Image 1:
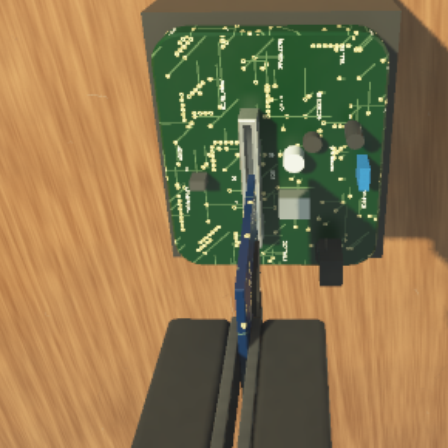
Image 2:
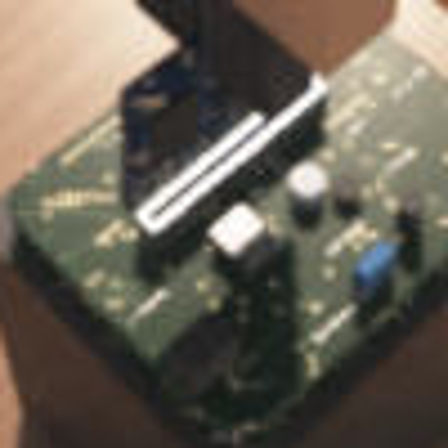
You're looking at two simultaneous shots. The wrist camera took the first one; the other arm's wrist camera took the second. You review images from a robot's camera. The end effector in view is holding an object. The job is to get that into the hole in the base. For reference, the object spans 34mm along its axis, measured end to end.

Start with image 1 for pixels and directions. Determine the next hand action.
Tilt the object's rear end 2° to the left, pivoting on its leading end. Shift the object 3.0 mm to the left and 5.6 mm nearer to the camera. Then guide it straight in.
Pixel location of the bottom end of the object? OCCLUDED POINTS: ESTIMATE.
[254, 239]
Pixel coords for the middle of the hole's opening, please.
[250, 188]
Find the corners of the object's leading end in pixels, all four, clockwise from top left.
[248, 174], [255, 174], [260, 298], [254, 298]
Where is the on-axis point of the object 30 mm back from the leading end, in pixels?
[246, 352]
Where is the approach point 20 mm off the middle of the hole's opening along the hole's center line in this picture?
[241, 242]
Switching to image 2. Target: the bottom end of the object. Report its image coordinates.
[214, 140]
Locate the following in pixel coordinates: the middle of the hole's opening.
[234, 149]
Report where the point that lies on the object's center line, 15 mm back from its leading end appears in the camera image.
[217, 89]
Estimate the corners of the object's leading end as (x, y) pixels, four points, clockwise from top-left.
[122, 207], [294, 70], [301, 76], [129, 214]
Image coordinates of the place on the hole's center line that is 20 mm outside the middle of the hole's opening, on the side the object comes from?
[233, 82]
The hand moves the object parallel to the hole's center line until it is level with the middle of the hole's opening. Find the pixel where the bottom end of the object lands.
[215, 179]
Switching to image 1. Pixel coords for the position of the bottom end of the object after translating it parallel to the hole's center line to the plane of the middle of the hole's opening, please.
[258, 207]
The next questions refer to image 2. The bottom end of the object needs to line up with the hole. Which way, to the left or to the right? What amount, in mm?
right, 3.1 mm
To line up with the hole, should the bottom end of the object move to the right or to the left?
right
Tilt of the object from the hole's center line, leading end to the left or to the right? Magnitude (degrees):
left, 2°
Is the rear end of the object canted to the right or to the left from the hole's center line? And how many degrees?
right, 2°
